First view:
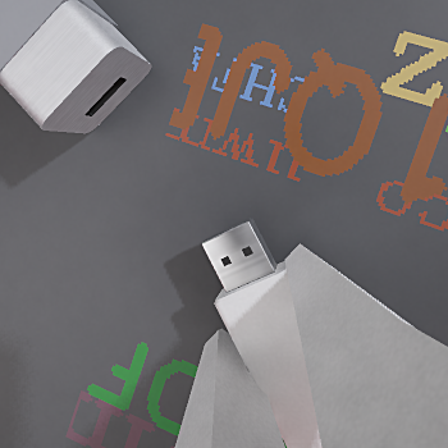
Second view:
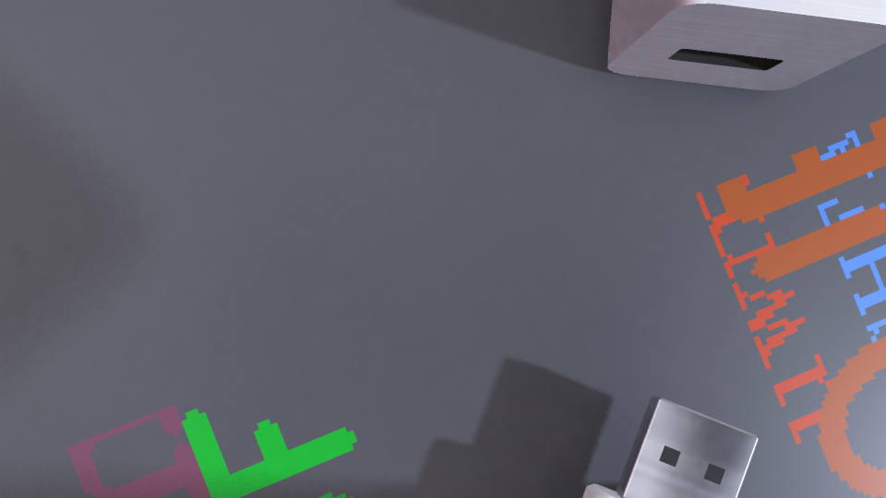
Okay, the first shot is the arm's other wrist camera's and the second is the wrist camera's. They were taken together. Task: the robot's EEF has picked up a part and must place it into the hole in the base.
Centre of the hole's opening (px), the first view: [105, 97]
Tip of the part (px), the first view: [226, 230]
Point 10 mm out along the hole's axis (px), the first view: [134, 126]
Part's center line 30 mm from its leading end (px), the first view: [291, 356]
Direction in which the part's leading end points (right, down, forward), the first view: [-0.45, -0.89, 0.10]
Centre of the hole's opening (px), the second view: [725, 59]
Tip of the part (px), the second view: [704, 415]
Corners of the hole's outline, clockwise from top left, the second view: [666, 59], [681, 48], [785, 60], [766, 70]
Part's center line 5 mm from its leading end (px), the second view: [689, 456]
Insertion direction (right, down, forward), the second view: [0.08, -0.99, 0.07]
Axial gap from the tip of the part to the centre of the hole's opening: 41.8 mm
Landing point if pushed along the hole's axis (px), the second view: [728, 54]
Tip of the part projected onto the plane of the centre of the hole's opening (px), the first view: [101, 97]

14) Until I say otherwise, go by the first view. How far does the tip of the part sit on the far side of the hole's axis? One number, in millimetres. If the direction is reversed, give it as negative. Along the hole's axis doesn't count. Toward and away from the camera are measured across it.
-2.0

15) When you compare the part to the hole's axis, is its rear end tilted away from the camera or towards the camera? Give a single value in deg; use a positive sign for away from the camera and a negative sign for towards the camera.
4

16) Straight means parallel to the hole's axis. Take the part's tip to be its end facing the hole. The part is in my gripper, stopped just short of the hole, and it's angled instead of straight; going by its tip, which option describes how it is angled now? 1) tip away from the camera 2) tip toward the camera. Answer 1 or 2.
2

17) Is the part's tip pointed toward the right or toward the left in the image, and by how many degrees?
Toward the right, 16°

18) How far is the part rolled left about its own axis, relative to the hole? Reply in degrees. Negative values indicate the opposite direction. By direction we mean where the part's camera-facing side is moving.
7

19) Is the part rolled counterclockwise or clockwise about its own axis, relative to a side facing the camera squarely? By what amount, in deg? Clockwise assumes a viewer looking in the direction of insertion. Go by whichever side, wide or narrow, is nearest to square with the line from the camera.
Counterclockwise, 17°
